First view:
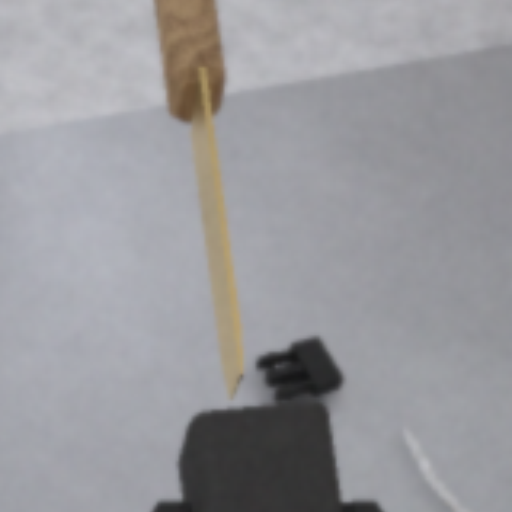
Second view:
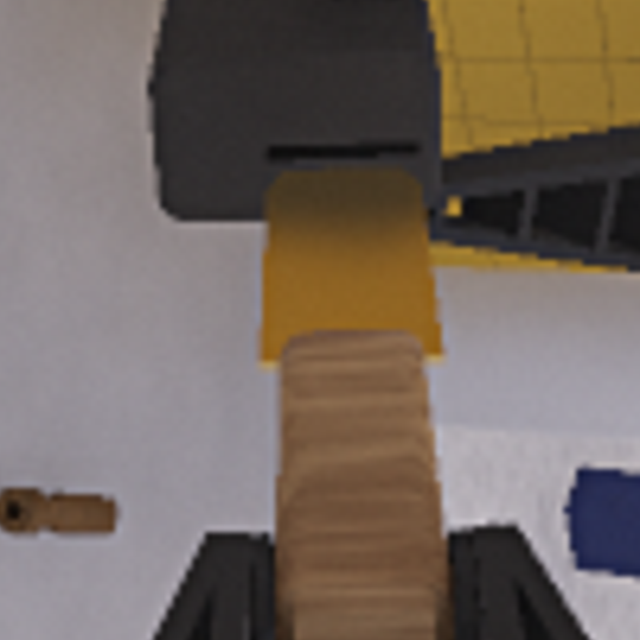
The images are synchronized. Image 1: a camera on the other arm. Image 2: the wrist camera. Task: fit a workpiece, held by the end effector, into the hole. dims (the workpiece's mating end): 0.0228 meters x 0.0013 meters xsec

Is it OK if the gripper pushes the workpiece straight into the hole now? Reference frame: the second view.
Yes. It's lined up and straight, so slide it straight in.
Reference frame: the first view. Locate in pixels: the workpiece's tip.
x=236, y=387
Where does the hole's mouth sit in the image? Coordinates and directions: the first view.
x=241, y=425
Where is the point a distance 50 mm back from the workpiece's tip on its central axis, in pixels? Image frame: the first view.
x=204, y=153
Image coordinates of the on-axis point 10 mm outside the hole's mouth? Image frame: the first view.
x=234, y=377
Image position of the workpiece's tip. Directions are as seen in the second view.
x=342, y=170
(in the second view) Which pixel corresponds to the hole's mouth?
x=341, y=151
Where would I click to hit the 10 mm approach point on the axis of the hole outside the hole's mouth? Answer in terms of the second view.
x=342, y=176
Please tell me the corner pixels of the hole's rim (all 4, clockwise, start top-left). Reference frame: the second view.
x=265, y=147, x=418, y=141, x=418, y=155, x=265, y=161
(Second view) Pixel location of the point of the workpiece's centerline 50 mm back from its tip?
x=349, y=321
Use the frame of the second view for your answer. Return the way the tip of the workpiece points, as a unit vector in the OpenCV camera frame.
[0.01, -0.59, 0.81]
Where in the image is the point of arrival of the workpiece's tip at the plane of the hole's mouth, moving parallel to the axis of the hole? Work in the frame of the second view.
x=341, y=151
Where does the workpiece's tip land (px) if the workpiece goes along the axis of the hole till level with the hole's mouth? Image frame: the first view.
x=241, y=425
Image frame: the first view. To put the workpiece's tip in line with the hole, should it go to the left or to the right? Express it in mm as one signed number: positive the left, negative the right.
0.0
